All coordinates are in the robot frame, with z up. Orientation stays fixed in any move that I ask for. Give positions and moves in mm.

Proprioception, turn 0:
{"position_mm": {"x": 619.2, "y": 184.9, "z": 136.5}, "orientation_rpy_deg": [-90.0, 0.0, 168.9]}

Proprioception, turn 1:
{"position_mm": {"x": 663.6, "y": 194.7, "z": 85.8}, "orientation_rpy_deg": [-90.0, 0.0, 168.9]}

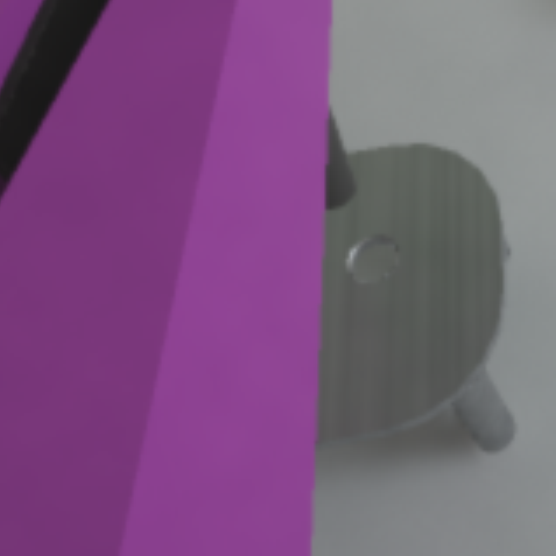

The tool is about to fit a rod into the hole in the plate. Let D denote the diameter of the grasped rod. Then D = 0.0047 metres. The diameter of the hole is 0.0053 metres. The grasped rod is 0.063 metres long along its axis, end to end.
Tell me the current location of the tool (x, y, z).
{"x": 663.6, "y": 194.7, "z": 85.8}
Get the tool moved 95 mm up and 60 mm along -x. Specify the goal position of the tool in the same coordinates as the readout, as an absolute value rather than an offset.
{"x": 603.6, "y": 194.7, "z": 180.8}
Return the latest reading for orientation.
[-90.0, 0.0, 168.9]
